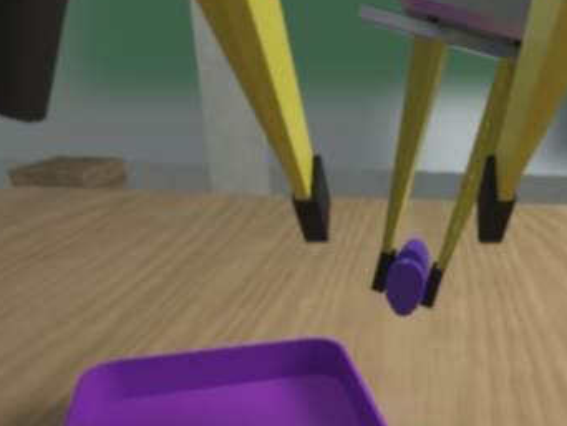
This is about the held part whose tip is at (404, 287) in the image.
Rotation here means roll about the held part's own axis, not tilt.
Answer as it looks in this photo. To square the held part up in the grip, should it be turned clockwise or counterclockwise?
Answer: clockwise
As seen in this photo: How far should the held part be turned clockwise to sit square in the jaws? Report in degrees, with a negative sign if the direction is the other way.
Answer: 9
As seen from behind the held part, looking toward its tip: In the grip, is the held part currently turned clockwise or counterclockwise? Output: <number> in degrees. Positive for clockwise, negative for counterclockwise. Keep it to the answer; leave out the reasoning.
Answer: 9
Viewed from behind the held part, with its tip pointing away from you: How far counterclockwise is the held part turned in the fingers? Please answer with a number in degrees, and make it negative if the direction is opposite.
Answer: -9
